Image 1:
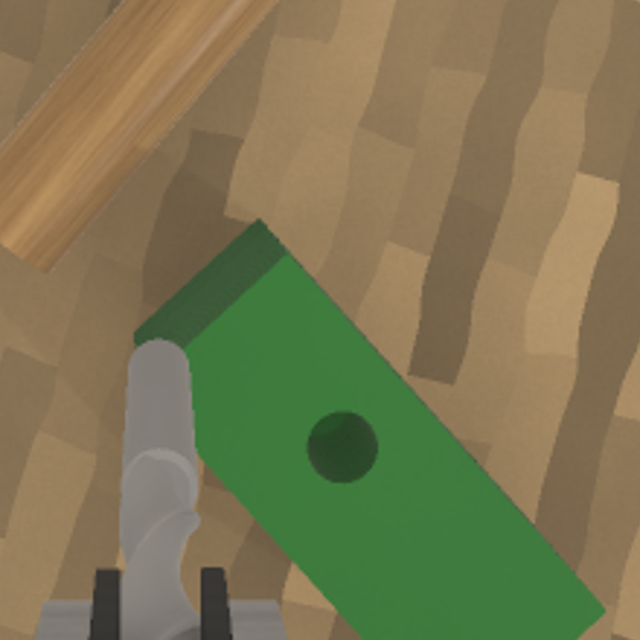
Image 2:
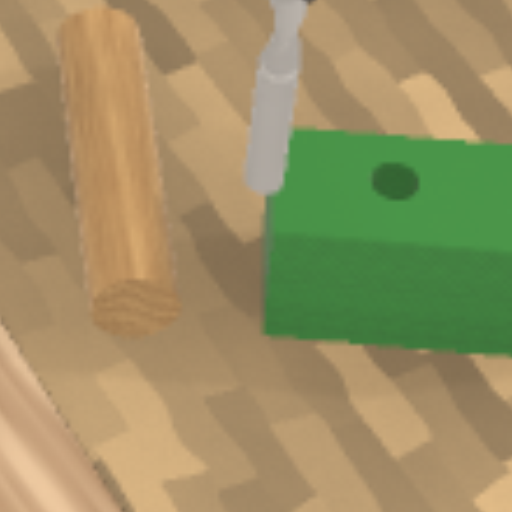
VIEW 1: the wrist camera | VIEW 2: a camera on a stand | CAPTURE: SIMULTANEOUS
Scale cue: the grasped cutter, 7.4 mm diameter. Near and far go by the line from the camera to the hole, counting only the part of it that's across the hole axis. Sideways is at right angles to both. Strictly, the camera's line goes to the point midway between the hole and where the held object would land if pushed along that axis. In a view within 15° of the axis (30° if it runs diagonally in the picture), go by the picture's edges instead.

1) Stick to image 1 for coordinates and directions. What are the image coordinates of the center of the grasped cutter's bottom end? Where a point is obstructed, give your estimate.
(158, 367)
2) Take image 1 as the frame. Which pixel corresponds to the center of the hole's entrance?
(342, 447)
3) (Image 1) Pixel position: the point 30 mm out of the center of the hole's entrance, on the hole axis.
(394, 539)
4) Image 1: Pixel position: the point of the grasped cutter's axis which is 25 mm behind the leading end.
(159, 447)
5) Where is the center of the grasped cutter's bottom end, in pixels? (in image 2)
(263, 180)
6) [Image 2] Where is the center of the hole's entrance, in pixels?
(395, 181)
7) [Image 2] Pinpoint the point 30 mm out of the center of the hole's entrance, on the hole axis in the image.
(408, 75)
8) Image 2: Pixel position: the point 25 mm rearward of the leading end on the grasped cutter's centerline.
(274, 98)
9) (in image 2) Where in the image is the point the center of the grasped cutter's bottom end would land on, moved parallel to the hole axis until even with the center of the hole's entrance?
(260, 209)
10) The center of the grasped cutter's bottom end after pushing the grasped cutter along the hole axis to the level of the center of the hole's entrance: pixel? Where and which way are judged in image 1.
(156, 350)
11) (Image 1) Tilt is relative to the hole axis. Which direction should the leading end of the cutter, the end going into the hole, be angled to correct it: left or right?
left
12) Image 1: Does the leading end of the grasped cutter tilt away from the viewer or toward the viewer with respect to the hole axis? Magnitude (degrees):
2.5° toward
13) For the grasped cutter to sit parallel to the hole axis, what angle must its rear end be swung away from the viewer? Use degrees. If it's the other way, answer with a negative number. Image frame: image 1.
-2.5
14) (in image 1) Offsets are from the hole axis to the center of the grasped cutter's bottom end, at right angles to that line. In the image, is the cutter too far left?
Yes
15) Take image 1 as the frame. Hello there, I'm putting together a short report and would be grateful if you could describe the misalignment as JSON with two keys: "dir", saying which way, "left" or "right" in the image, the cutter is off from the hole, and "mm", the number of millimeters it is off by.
{"dir": "left", "mm": 17.8}
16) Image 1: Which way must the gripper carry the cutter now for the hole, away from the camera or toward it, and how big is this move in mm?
Away from the camera, 20.6 mm.
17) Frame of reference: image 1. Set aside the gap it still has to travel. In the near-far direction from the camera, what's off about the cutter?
It's too near the camera.
